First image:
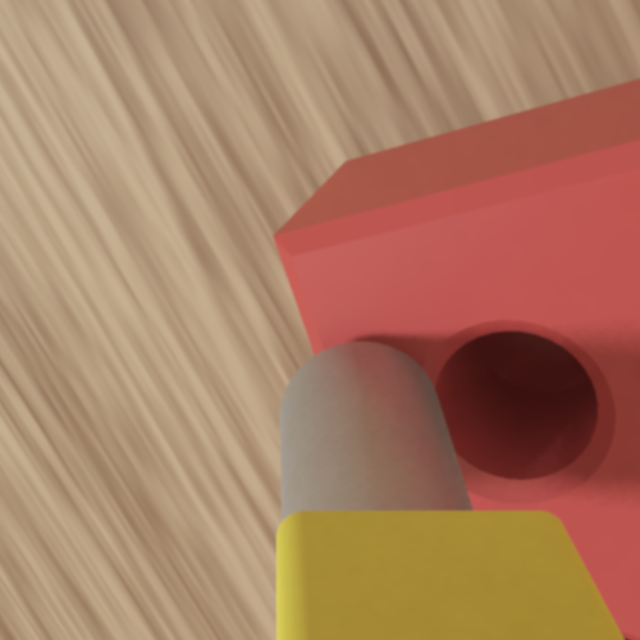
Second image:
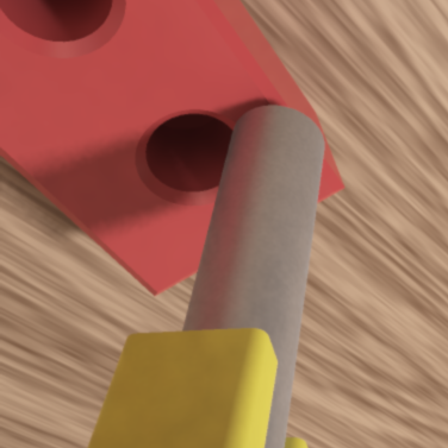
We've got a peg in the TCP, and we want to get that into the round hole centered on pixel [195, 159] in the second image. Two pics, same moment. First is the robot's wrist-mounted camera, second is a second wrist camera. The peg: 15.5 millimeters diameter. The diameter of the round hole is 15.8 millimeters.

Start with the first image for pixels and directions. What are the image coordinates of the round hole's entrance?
(511, 414)
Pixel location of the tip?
(359, 417)
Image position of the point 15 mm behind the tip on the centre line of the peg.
(370, 481)
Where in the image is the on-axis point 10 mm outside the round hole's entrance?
(494, 461)
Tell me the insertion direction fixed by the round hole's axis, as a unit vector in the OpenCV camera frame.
[0.30, -0.41, 0.86]
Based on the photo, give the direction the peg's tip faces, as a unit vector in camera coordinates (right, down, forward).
[0.00, -0.37, 0.93]
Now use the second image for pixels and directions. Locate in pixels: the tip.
(278, 142)
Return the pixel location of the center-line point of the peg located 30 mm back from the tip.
(253, 273)
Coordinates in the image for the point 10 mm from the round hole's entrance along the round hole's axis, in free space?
(201, 193)
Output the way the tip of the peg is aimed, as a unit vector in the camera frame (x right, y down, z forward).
[0.00, -0.74, 0.67]
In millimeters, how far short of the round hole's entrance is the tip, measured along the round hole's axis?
2.5 mm
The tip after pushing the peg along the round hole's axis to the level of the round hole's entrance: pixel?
(276, 134)
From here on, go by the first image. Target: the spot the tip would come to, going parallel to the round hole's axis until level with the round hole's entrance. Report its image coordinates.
(365, 406)
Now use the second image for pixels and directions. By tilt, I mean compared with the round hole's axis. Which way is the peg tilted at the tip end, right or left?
Right
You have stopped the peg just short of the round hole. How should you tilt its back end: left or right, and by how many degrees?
Right, 17°
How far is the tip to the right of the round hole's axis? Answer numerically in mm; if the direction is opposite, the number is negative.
14.2
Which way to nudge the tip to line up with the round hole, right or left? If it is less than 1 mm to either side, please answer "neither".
left
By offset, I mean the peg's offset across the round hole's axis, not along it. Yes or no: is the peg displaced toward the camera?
Yes
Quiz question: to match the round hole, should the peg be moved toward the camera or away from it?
Away from it
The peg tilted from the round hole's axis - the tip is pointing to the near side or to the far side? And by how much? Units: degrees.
near side, 5°
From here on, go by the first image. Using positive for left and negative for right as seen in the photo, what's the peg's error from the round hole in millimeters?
+13.0 mm
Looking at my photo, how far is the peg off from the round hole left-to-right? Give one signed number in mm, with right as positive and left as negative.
-13.0 mm
